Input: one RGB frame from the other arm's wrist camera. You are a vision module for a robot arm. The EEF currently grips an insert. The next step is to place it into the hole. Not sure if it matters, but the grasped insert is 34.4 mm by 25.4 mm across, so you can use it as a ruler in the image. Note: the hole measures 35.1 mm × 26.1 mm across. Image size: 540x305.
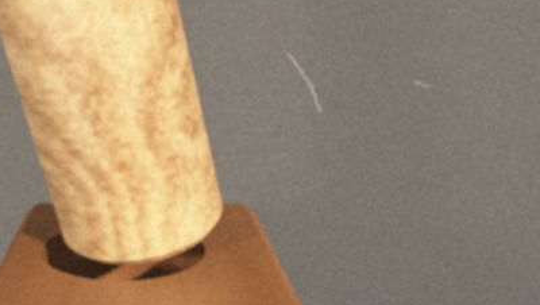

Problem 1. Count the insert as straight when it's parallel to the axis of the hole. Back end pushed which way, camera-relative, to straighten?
Away from the camera.
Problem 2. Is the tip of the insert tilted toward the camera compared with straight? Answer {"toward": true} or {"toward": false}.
{"toward": false}
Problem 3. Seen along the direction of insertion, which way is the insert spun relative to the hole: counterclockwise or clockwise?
It's spun counterclockwise.
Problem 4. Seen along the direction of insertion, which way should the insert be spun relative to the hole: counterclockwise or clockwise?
It should be spun clockwise.
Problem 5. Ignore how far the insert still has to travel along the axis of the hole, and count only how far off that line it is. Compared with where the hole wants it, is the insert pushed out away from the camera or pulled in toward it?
Pushed out
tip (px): (142, 223)
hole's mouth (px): (123, 248)
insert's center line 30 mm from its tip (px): (92, 37)
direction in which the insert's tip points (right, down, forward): [0.24, 0.86, 0.45]
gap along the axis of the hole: 3.5 mm
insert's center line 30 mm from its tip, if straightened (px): (142, 27)
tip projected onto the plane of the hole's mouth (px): (142, 244)
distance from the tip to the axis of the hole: 4.0 mm
